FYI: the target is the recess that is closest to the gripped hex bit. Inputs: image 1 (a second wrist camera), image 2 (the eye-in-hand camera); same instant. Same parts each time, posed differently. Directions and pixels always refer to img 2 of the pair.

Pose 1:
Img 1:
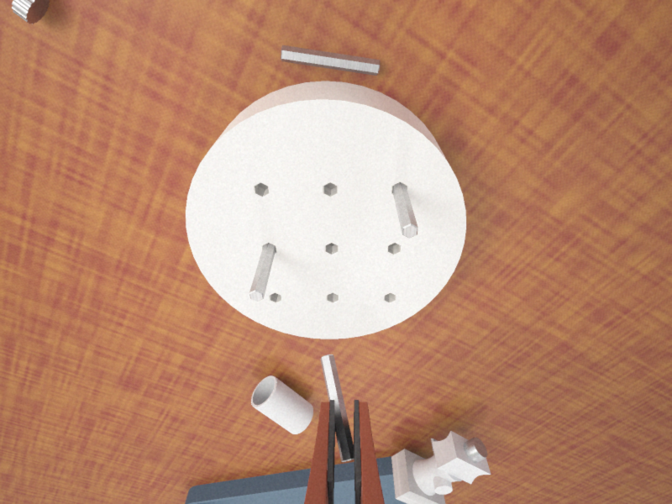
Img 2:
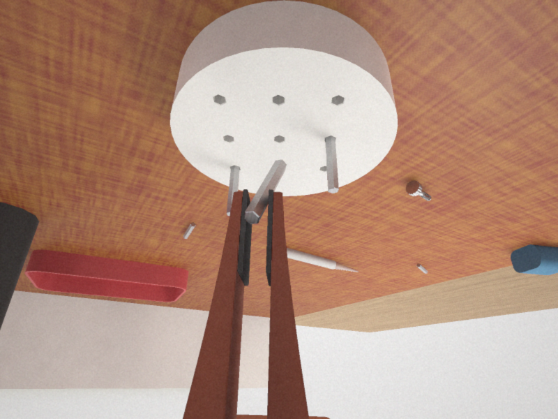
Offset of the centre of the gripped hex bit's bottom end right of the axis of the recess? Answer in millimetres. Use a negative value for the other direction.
+1

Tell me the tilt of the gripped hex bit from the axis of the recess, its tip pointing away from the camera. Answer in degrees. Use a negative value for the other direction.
+28
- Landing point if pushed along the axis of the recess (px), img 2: [281, 100]

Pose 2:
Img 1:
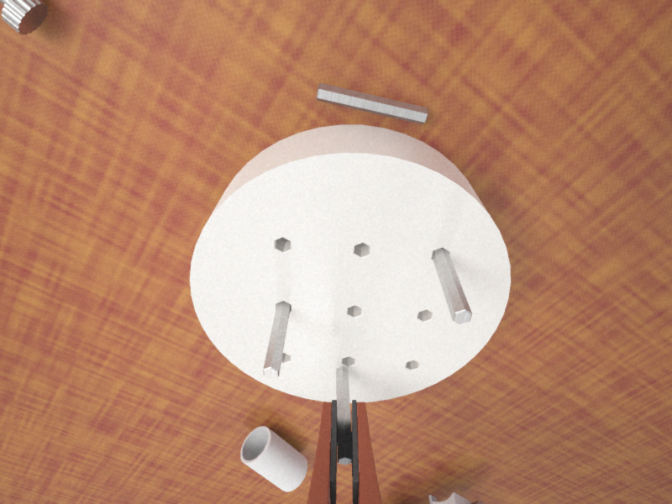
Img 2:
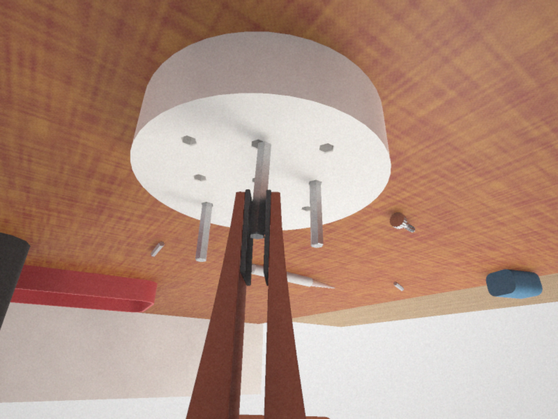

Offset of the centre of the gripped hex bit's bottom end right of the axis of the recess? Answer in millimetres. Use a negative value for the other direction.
+2

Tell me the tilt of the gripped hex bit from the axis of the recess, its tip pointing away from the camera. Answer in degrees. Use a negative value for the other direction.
+2
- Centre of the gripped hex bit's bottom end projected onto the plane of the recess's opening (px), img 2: [264, 140]

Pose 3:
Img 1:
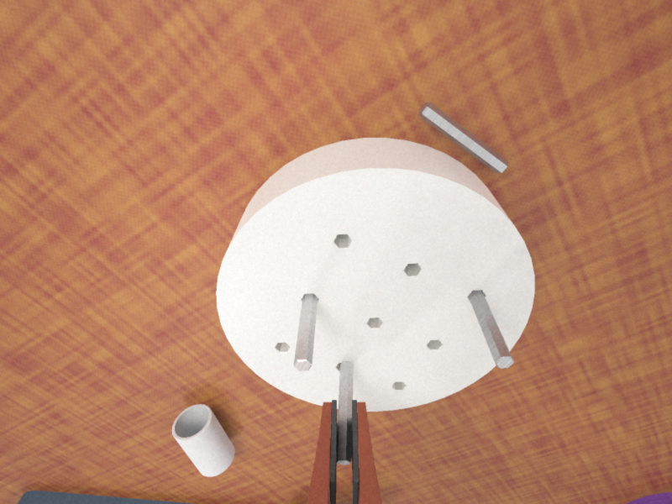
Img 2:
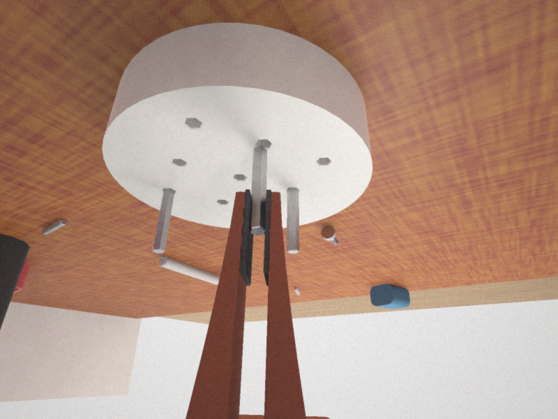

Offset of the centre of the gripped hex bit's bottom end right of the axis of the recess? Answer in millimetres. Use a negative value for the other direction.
-1

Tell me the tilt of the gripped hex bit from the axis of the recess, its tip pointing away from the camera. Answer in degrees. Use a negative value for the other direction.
+12
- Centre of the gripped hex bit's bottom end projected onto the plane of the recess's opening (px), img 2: [260, 149]
